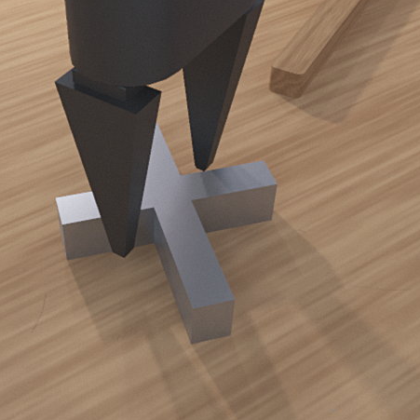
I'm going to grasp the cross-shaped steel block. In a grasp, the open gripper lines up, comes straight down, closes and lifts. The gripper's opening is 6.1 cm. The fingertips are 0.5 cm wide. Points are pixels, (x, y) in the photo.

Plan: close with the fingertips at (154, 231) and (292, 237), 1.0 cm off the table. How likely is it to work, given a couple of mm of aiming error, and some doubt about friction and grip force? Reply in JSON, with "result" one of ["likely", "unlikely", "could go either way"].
{"result": "unlikely"}
